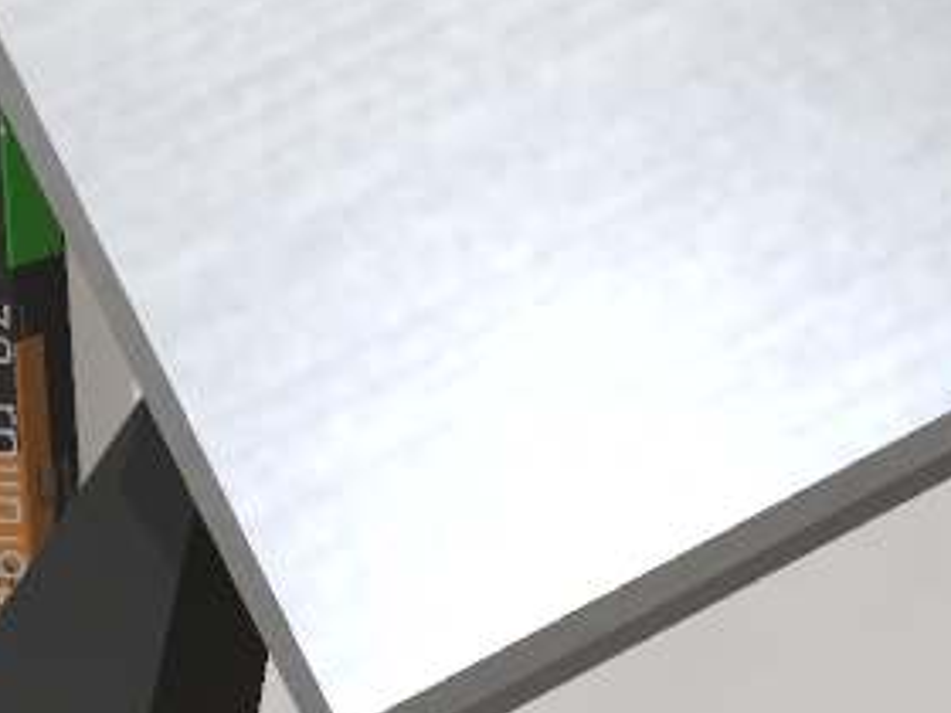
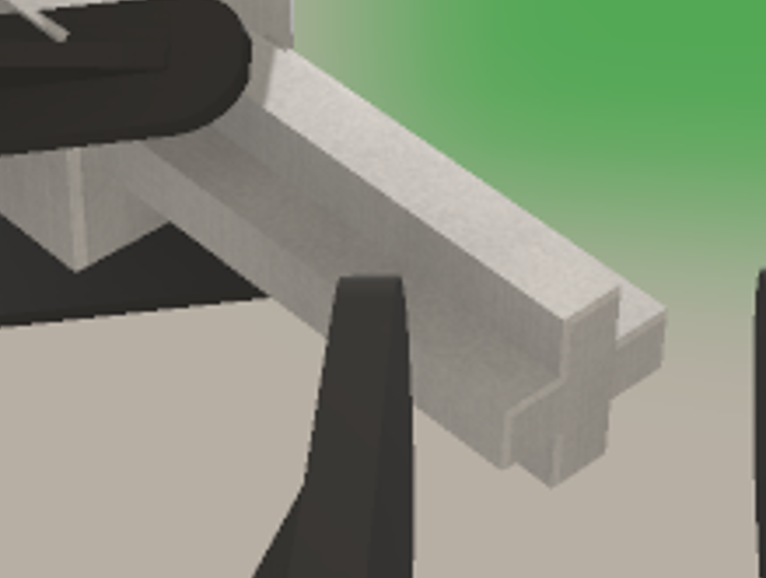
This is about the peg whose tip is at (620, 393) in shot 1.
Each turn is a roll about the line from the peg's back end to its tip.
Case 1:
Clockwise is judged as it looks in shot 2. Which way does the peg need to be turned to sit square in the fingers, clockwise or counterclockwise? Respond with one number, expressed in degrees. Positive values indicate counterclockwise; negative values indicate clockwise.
26
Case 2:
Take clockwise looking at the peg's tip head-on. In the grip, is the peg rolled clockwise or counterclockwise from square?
Clockwise
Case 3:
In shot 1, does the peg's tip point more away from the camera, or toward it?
Away
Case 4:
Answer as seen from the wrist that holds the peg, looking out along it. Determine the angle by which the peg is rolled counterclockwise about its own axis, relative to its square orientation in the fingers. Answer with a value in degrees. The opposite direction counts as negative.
26
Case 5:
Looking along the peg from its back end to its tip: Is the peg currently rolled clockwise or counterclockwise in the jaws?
Counterclockwise
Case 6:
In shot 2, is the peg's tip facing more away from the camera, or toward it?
Toward
